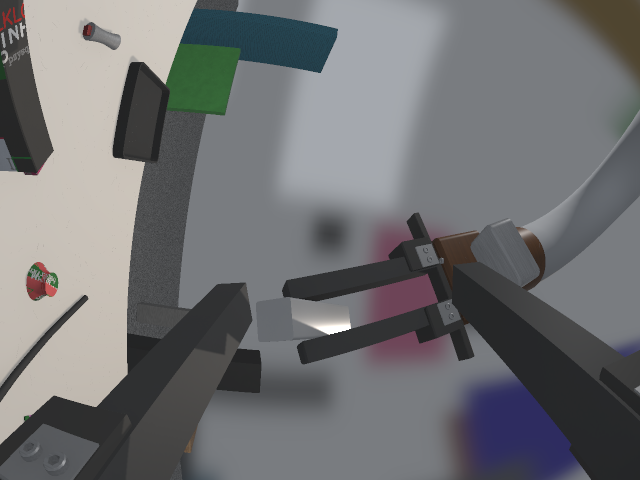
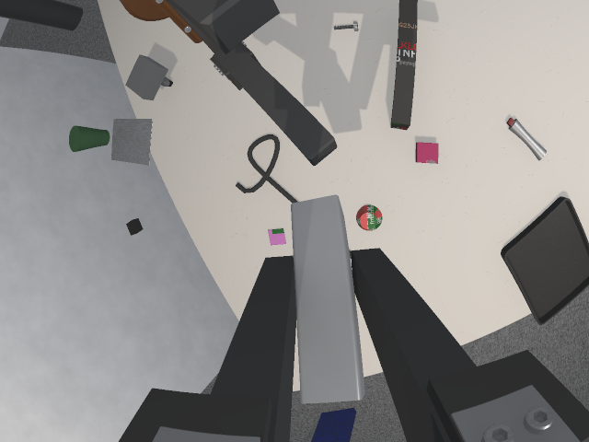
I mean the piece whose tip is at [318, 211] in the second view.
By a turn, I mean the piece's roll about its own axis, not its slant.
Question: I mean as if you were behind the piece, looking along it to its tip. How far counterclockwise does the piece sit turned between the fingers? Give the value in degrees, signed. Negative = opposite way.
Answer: 11

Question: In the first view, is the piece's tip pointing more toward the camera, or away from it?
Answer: Toward

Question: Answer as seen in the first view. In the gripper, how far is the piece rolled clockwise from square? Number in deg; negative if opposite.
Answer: 11
